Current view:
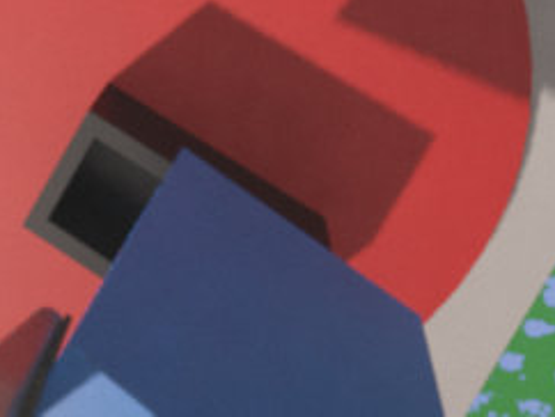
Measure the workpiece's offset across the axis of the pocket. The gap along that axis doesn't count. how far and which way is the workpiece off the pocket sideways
14.8 mm right
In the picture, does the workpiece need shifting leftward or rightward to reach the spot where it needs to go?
It needs shifting leftward.
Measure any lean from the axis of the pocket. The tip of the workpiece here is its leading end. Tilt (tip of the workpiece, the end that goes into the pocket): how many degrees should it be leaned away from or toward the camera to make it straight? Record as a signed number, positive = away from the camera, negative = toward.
-2.5°
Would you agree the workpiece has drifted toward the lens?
Yes
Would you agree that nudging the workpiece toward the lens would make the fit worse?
Yes
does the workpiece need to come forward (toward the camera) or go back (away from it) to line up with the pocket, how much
back, 5.5 mm
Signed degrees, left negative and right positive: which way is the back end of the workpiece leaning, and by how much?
-5.6°
